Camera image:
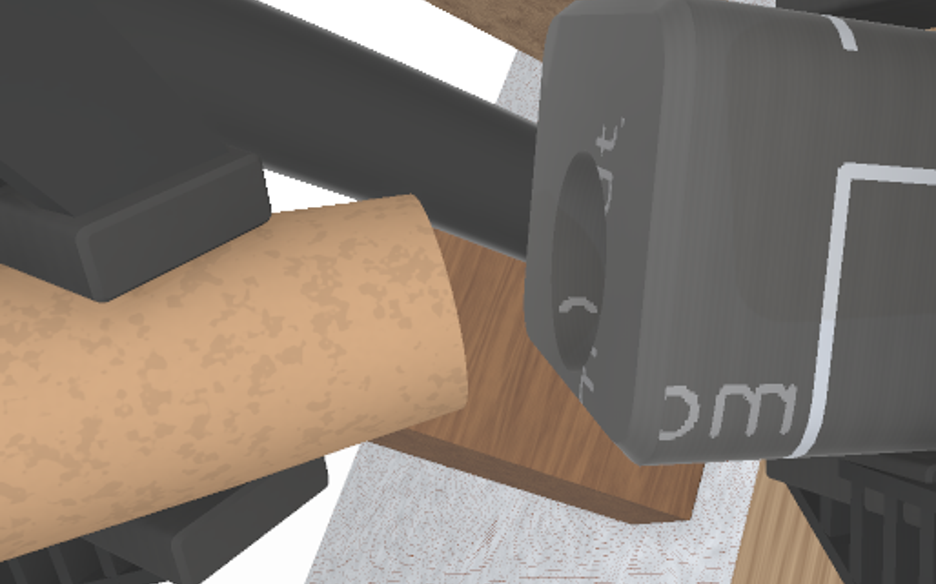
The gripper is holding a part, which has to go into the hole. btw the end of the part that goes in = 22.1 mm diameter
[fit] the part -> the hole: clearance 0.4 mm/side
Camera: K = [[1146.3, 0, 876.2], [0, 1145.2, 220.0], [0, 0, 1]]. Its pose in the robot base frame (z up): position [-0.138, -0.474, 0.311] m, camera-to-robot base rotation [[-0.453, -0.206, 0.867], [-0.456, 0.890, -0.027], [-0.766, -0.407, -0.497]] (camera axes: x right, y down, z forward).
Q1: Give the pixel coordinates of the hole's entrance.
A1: (576,261)
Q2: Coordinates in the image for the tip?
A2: (435,301)
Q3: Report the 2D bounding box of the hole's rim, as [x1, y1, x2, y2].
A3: [551, 150, 606, 372]
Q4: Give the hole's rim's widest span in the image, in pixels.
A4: 222
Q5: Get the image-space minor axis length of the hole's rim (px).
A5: 54
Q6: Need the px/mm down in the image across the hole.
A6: 9.8
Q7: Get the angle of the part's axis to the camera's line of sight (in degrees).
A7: 82
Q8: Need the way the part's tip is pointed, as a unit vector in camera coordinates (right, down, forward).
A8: [0.84, -0.21, 0.50]
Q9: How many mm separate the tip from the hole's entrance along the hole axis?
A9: 14 mm
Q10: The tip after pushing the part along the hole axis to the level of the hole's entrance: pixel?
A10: (593,304)
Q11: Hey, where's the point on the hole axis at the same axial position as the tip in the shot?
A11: (427,256)
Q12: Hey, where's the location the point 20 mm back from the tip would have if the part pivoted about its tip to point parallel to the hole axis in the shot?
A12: (177,298)
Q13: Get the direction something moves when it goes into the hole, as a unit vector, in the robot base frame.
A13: [0.00, -0.37, -0.93]
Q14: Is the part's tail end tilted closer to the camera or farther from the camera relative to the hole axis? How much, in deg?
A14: 2° closer
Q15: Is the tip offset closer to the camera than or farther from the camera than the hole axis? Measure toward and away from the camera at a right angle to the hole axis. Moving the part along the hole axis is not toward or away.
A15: closer
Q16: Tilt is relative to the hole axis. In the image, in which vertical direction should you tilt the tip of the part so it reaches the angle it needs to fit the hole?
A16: Down
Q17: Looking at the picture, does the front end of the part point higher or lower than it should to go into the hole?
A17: higher
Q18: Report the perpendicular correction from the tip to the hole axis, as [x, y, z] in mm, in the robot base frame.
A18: [8.1, -2.1, 0.8]
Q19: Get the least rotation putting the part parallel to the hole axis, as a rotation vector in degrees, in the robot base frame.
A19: [14, 5, -2]
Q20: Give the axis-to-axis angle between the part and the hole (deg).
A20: 15
